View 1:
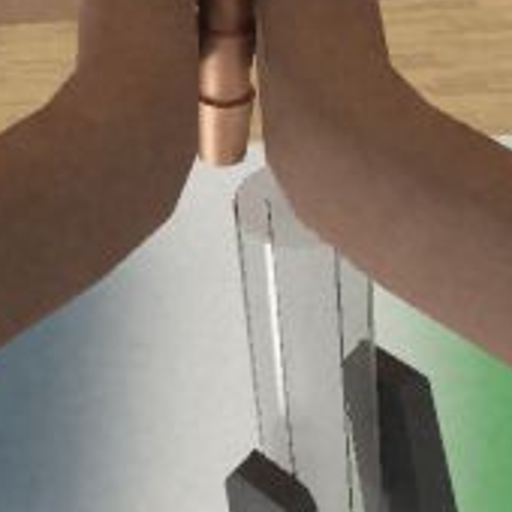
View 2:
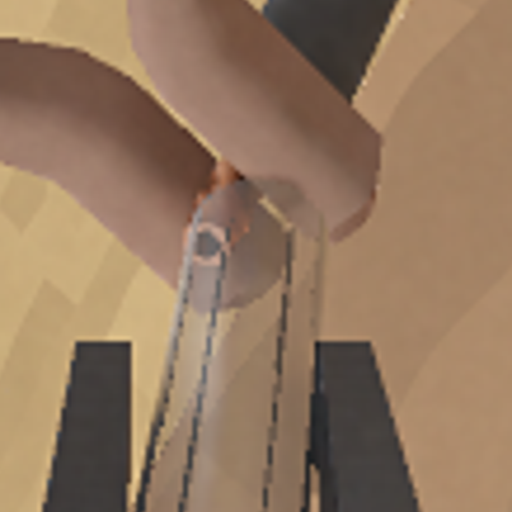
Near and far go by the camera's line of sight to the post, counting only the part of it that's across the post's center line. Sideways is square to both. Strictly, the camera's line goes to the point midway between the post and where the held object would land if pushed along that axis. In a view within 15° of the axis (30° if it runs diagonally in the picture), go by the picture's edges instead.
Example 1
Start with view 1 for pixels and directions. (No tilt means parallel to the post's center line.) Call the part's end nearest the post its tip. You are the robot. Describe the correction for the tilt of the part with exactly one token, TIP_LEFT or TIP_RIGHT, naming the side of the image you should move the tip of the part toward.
TIP_RIGHT
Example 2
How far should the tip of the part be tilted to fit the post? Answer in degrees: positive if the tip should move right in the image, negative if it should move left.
+6°
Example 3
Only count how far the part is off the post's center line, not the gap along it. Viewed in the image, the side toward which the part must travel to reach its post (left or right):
Left
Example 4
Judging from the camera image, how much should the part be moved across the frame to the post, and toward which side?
5.8 mm toward the left
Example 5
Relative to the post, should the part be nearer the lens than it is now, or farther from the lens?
Nearer
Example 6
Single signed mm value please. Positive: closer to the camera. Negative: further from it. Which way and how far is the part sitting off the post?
-1.5
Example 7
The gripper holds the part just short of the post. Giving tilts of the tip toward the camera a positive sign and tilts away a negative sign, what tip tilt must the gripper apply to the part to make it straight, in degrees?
-7°
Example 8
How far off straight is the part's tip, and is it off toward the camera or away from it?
7°, toward the camera
